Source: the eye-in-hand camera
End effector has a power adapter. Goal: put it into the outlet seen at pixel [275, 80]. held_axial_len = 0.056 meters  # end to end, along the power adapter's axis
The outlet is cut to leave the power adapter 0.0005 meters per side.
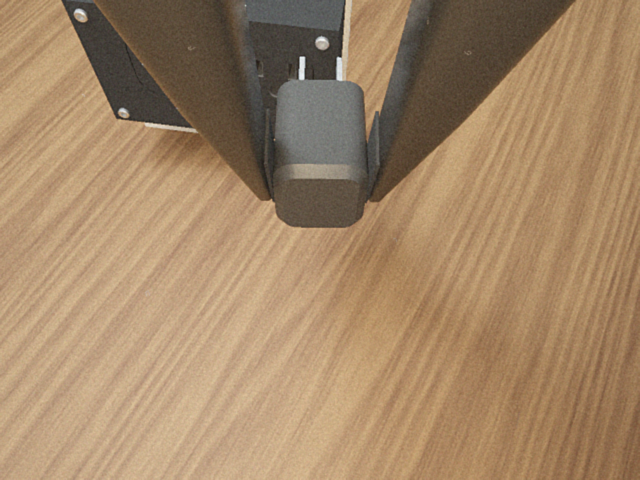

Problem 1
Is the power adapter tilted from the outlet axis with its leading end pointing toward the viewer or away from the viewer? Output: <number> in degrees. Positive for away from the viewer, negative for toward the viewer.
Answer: 3
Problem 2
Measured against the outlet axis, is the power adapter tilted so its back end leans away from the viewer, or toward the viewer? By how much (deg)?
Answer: 3 degrees toward
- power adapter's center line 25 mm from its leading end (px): [320, 128]
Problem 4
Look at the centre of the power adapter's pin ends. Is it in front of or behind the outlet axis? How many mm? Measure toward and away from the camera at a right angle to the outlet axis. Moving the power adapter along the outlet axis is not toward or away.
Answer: 15.6 mm in front
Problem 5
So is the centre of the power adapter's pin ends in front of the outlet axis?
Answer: yes
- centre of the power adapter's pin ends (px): [320, 75]
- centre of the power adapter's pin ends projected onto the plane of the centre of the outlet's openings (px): [323, 60]
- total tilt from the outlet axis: 8 degrees
